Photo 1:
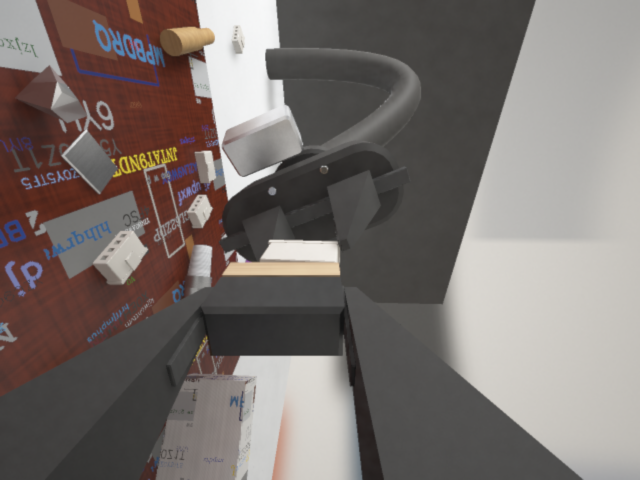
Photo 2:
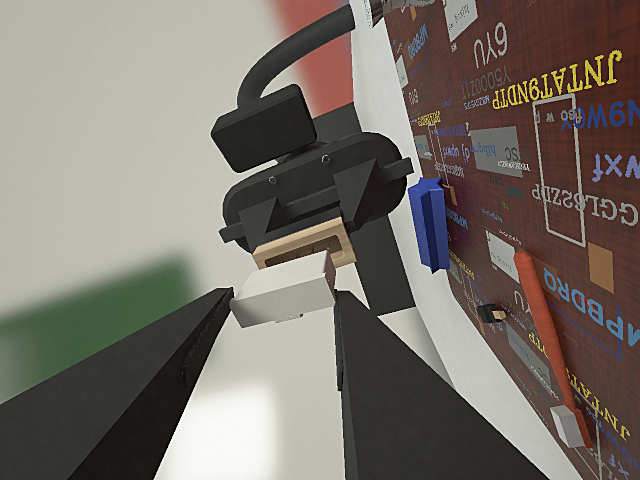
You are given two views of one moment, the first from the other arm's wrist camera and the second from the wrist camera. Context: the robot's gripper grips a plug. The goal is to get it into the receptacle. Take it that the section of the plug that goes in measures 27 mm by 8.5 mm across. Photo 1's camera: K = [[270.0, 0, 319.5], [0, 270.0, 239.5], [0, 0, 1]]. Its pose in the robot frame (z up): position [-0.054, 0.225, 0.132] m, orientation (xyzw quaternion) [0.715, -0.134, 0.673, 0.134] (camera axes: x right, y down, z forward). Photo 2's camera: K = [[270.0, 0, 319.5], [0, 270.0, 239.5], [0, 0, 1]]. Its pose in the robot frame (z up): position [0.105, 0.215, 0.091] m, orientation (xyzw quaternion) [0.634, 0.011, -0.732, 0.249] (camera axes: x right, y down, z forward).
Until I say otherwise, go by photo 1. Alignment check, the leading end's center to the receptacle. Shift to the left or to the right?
Left

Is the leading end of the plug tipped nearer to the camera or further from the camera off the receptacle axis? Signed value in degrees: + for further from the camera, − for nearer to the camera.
1

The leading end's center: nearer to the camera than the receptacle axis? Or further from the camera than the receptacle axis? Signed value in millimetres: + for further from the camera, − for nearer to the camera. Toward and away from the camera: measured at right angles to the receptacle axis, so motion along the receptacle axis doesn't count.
-0.7

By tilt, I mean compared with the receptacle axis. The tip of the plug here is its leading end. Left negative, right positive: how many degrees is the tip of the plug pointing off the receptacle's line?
-5°

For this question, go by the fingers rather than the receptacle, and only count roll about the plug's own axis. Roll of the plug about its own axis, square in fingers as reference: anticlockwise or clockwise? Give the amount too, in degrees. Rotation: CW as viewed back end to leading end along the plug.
Anticlockwise, 21°

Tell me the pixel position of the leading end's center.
(297, 271)

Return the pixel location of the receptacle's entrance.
(285, 283)

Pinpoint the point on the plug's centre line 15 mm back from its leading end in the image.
(304, 253)

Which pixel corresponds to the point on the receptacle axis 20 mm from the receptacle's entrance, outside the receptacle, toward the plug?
(291, 256)

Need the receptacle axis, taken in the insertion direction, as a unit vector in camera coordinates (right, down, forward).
[0.00, 0.37, -0.93]

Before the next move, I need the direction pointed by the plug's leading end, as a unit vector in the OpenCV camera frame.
[-0.10, 0.37, -0.92]

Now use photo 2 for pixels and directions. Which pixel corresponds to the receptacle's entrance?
(304, 258)

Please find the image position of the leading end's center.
(293, 272)

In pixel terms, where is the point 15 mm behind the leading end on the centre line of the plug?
(282, 299)

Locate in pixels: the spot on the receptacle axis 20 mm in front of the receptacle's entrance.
(299, 288)

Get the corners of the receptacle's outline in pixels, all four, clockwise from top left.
(263, 260), (336, 234), (345, 256), (274, 281)

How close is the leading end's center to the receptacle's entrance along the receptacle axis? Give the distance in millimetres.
8.1 mm

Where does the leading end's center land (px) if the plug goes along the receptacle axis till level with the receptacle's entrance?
(295, 261)

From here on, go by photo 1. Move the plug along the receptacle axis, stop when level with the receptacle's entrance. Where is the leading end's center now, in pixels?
(295, 283)
